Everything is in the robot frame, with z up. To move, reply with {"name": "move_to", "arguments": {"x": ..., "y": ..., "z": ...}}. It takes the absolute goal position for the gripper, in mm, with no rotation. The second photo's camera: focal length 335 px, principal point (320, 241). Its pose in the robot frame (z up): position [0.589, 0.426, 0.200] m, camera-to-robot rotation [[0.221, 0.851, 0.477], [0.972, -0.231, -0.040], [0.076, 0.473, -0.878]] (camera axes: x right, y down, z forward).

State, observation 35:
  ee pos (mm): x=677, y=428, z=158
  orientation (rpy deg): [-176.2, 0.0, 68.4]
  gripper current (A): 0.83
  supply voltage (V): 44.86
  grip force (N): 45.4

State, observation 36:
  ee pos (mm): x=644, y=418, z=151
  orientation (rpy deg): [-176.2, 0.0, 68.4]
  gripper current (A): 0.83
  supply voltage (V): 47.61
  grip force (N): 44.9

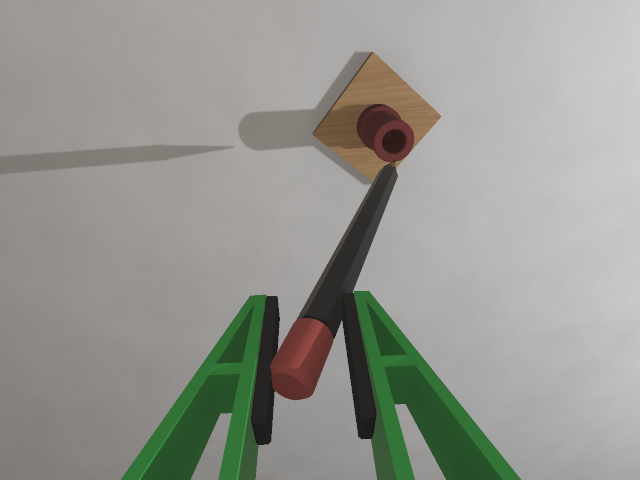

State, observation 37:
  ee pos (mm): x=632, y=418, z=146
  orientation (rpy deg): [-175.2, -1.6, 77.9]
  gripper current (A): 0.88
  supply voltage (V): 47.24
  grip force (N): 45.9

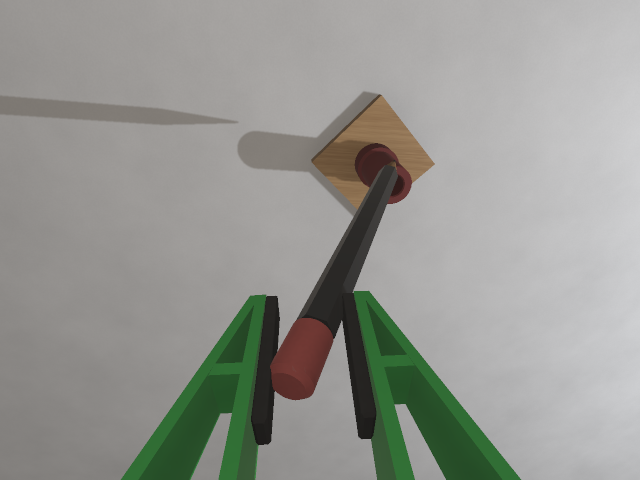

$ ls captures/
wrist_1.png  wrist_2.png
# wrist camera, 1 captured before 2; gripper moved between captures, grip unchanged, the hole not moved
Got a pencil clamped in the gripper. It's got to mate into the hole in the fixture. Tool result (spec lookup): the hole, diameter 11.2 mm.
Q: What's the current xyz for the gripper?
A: x=632, y=418, z=146
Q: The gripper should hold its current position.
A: {"name": "move_to", "arguments": {"x": 632, "y": 418, "z": 146}}
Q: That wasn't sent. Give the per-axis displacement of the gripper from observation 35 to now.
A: x=-45, y=-10, z=-12
